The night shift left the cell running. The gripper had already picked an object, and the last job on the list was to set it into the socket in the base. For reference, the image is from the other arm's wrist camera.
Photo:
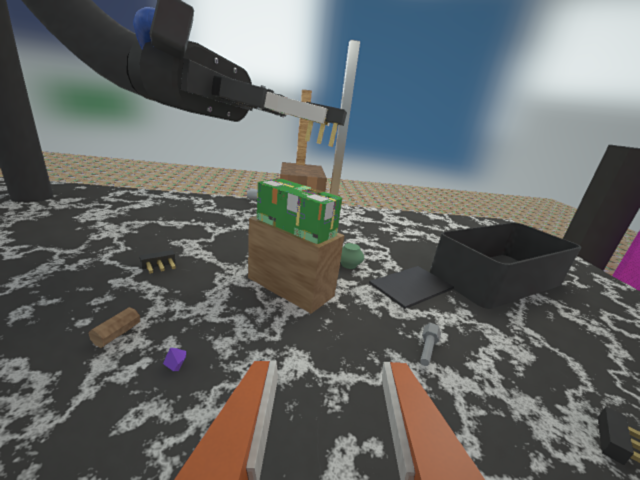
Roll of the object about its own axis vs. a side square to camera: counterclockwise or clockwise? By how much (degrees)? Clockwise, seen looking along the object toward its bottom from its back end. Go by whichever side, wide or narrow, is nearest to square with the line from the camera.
Clockwise, 16°

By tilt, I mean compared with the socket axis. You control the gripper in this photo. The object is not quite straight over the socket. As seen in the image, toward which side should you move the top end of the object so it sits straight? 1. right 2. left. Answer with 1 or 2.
2

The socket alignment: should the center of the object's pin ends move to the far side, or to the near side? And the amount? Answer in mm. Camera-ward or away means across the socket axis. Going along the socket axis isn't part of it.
Hard to tell from this view: somewhere between 18 mm to the near side and 2 mm to the near side. I'd look again from closer, or from another side.

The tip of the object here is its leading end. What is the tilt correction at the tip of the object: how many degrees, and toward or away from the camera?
9° away from the camera

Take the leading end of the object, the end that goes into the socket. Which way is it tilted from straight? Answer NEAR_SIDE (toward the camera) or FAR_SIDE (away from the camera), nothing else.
NEAR_SIDE

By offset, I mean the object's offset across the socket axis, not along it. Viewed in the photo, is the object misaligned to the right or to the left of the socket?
Left

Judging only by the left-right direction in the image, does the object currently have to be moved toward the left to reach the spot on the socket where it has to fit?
No

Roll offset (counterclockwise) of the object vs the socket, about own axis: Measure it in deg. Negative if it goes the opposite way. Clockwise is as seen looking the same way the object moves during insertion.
20
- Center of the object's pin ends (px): (318, 143)
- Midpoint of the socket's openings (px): (318, 193)
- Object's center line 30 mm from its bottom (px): (326, 110)
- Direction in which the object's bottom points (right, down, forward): [-0.23, 0.94, 0.26]
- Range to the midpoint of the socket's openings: 31.6 cm
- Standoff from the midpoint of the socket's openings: 47 mm
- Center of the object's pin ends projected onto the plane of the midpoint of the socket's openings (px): (313, 191)
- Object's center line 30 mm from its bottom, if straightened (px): (322, 109)
